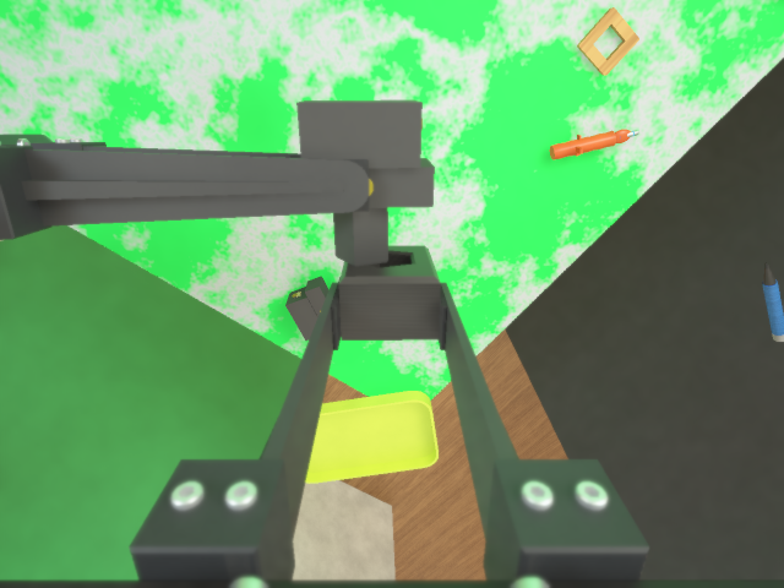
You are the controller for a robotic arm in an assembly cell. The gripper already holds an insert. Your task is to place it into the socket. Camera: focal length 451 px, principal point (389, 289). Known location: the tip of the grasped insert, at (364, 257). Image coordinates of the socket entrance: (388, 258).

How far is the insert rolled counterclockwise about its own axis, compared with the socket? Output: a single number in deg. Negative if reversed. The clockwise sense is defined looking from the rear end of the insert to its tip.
1.8

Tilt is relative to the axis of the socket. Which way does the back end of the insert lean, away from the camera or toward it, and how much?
Toward the camera, 2.9 degrees.

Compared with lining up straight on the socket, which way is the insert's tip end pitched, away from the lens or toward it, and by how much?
Away from the lens, 2.9°

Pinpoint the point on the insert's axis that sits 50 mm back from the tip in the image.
(360, 110)

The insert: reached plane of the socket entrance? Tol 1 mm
Yes

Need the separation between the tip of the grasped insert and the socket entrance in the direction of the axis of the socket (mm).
0.6 mm

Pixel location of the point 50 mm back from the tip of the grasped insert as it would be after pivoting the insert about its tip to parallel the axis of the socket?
(361, 110)

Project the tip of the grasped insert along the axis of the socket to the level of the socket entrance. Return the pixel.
(364, 258)
